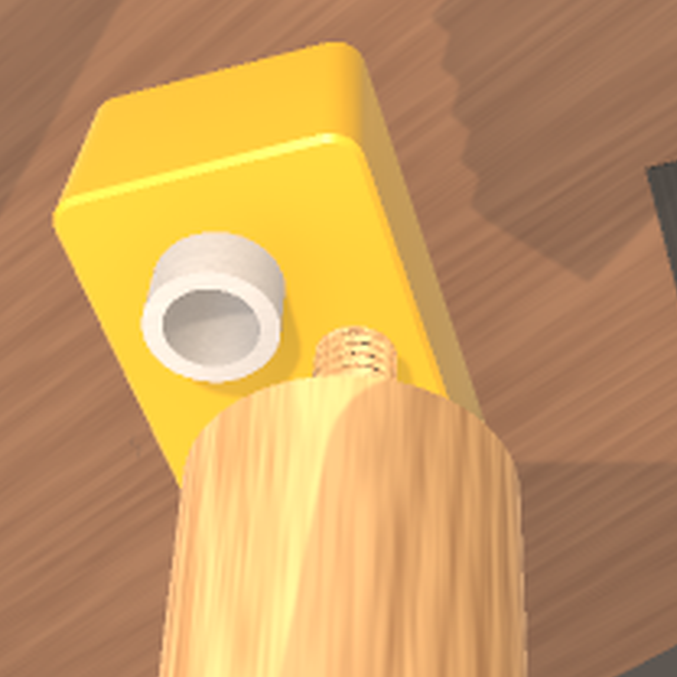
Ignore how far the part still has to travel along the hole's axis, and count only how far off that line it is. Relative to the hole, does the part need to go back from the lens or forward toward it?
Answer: Forward toward the lens, 1.2 mm.
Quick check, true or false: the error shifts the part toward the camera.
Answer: False
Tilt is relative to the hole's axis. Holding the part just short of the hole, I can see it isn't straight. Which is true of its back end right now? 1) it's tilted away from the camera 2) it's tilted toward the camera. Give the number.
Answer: 1
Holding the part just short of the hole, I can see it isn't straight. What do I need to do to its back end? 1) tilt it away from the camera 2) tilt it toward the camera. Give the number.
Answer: 2
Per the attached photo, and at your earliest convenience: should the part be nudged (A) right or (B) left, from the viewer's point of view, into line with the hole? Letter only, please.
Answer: B
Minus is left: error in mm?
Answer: 13.8 mm
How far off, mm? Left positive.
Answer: -13.8 mm
